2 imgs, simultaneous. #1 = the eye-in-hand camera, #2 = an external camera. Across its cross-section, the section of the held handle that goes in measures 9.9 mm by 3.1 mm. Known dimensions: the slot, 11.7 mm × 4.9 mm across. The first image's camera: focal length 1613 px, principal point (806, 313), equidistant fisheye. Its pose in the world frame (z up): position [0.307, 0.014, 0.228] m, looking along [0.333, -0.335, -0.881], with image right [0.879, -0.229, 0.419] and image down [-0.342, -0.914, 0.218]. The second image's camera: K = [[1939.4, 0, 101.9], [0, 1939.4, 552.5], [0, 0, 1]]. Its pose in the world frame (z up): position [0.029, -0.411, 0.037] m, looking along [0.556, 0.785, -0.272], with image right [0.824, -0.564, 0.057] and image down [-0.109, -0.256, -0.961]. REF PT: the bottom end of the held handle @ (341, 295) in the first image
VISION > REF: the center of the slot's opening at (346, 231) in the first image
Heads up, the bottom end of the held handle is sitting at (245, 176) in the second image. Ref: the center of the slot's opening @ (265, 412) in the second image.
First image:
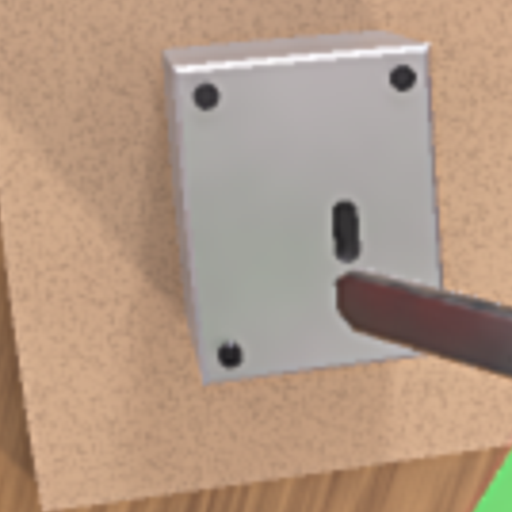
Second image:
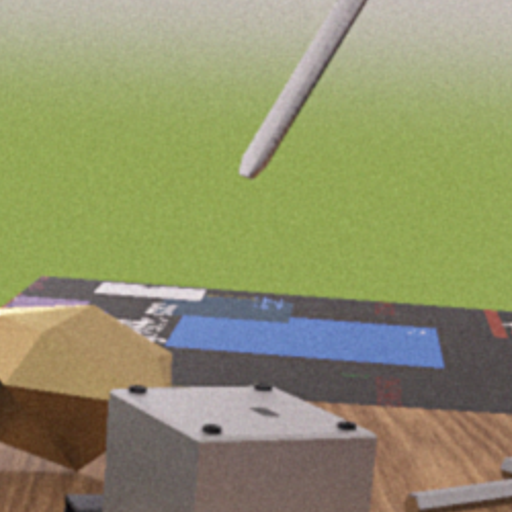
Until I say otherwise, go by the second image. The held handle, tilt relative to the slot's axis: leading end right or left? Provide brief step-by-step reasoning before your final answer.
Leading end at (245, 176)
30 mm back along its center line: (312, 66)
If it were straight, that would be at (255, 46)
The difference has a component of 58.2 px right
At about 4.26 px/mm, that's 58.2 / 4.26 = 13.7 mm
Its tail end leans asin(13.7 / 30) = 27° that way, so its leading end points left
Answer: left
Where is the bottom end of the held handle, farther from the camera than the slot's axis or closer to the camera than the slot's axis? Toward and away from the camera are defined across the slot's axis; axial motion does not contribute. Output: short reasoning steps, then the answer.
The second image: leading end at (245, 176), slot at (265, 412)
The first image: leading end at (341, 295), slot at (346, 231)
Let g be the gap along the axis, d the offset away from the second image's camera, and s the offset to the right in the second image
s ≈ -9.2 mm
In the second image it looks 55.5 mm out along the axis: 0.98 g + 0.2 d = 55.5
In the first image it looks -6.7 mm across the axis (right is positive): 0.89 d + 0.46 s = -6.7
Solving: g = 57.2 mm, d = -2.8 mm
Answer: closer
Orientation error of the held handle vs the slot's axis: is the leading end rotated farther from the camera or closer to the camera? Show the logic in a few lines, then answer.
If it were straight, the held handle would be seen about 85° from end-on
It's seen about 95° from end-on
Its tail end leans 95 - 85 = 10° farther from the camera, so its leading end points closer to the camera
Answer: closer
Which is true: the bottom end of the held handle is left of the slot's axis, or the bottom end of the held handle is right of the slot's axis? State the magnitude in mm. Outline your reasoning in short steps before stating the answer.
Leading end at (245, 176), slot at (265, 412)
Gap along the axis ≈ 57.2 mm
Pushed straight in, it lands at (228, 411)
Its miss has a component of 37.3 px left
Scale that way ≈ 4.06 px/mm
Offset = 37.3 / 4.06 = 9.2 mm
Answer: 9.2 mm left
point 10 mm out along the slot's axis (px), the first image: (354, 241)
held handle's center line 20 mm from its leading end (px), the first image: (430, 320)
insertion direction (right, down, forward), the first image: [-0.42, -0.22, 0.88]
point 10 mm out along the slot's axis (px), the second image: (268, 372)
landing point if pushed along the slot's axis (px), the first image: (293, 228)
